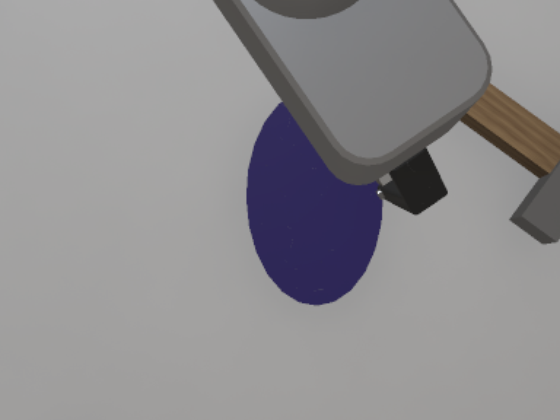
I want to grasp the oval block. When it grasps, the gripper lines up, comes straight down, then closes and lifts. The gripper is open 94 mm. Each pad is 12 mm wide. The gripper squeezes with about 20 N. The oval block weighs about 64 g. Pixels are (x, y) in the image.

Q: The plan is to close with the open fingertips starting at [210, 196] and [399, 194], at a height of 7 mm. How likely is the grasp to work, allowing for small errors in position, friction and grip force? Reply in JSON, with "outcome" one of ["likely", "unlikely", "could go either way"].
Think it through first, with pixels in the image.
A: Way in: clear.
The fingers overlap it by 6 mm from their tips.
Width at the pads: 66 mm
Once gripped, the pads press on it head-on.
Weight: about 64 g
Center of mass: [314, 198], 2 mm horizontally from the middle of where it's gripped
The pads can hold that.
Answer: {"outcome": "likely"}
